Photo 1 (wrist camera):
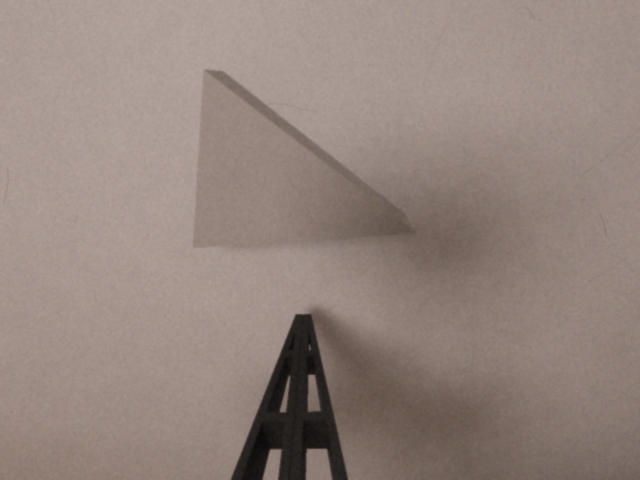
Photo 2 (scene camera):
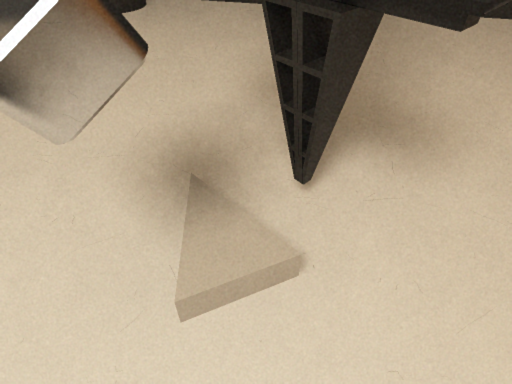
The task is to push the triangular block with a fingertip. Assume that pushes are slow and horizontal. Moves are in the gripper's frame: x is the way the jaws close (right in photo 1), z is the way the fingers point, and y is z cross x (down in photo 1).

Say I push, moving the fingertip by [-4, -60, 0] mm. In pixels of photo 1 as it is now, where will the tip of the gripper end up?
[281, 199]

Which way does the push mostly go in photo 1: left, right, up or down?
up

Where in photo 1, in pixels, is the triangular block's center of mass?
[279, 186]

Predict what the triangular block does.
It slides along with almost no turn.
